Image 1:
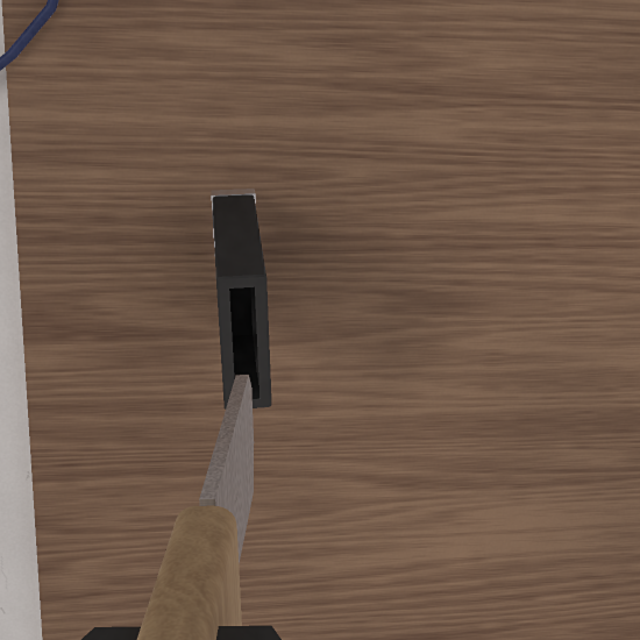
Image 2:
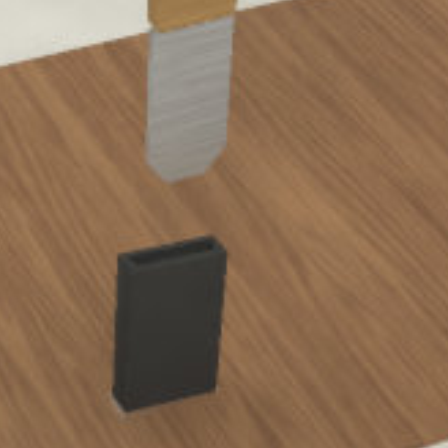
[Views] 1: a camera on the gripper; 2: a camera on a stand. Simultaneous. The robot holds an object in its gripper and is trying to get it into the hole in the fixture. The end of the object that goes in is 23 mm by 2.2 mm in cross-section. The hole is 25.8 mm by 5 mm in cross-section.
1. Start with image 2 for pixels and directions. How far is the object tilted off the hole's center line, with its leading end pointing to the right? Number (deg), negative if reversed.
1
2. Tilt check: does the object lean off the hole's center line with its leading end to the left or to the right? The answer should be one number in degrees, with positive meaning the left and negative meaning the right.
-1
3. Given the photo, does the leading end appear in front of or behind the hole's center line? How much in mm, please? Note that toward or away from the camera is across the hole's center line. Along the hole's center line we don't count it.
Behind, 1 mm
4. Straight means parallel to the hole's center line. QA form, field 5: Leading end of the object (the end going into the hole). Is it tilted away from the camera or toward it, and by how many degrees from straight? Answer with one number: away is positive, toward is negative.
10°
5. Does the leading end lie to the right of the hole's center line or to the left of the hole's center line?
Right
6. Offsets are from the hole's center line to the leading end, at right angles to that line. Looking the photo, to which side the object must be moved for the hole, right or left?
Left
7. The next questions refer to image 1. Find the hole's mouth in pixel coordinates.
(245,345)
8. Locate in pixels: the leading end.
(249,414)
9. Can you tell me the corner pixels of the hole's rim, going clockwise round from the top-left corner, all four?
(229,288), (254,287), (259,398), (235,400)
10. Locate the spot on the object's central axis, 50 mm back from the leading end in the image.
(211,571)
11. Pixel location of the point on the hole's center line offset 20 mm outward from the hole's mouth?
(249,394)
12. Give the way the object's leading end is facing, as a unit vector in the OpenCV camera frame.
[-0.02, -0.32, 0.95]
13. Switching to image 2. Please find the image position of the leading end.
(185,176)
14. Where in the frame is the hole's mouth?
(173,252)
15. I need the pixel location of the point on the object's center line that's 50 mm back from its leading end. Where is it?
(191,20)
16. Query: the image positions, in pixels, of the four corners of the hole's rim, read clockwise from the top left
(128,256), (209,239), (217,248), (135,265)
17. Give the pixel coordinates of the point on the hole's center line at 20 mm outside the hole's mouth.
(176,190)
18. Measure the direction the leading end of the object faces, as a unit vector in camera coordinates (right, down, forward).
[-0.07, 0.58, 0.81]
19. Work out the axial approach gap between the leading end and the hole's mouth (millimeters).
24 mm
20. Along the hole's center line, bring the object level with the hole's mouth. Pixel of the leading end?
(180,251)
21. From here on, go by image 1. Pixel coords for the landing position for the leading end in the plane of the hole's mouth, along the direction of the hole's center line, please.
(244,354)
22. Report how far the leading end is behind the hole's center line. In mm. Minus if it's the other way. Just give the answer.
2
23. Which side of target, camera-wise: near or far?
Far.
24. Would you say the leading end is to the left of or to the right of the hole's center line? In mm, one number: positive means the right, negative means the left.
0
